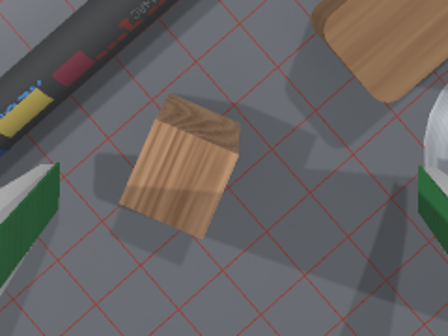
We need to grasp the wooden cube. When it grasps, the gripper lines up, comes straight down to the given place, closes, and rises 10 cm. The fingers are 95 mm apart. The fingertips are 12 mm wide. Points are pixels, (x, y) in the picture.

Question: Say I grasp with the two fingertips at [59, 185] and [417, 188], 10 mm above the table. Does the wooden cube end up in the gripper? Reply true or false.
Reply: true
